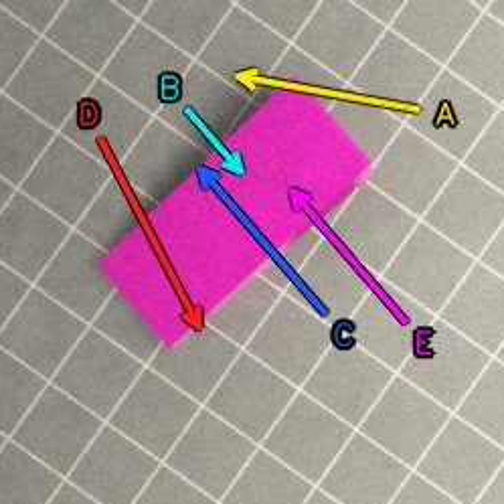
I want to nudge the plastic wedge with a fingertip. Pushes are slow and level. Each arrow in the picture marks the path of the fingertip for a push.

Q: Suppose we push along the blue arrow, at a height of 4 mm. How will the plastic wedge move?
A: It slides, and turns clockwise by about 45° (seen from above).
